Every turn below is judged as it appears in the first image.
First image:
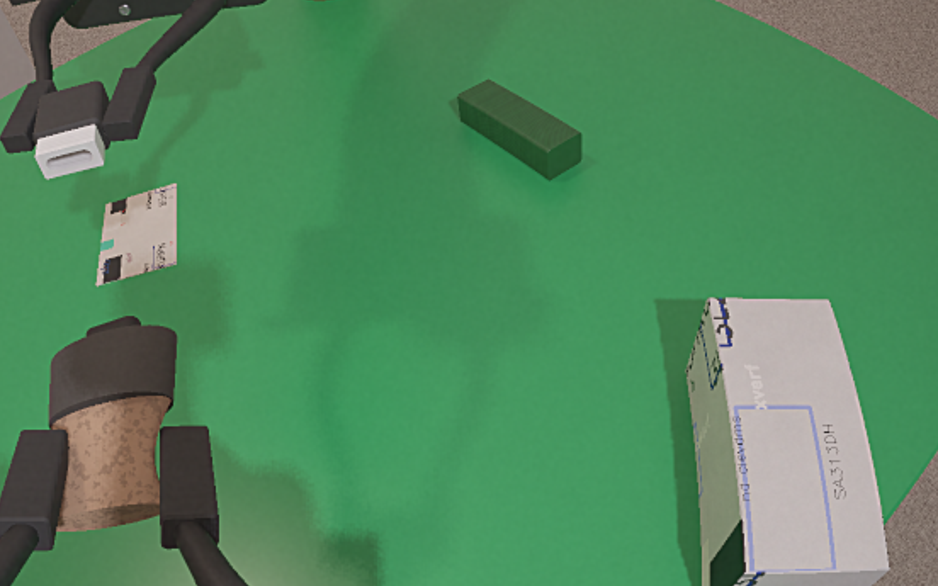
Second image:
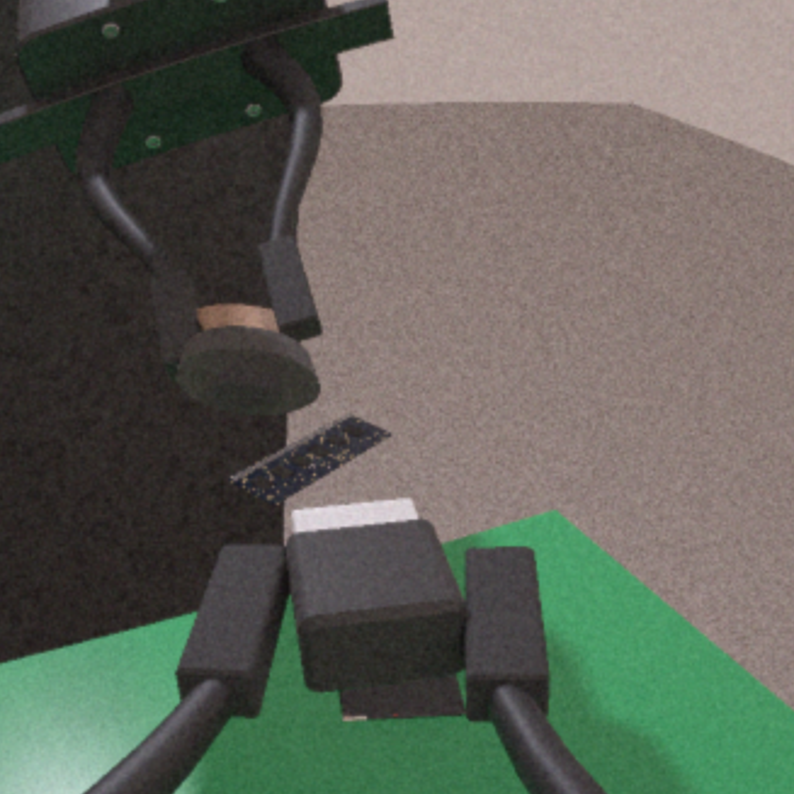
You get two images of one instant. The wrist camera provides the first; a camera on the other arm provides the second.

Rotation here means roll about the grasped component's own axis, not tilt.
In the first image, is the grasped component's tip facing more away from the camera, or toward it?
away
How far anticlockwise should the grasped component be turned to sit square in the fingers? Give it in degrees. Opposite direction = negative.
-25.7
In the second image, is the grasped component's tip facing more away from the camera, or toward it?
toward
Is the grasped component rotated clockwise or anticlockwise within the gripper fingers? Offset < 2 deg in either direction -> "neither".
anticlockwise
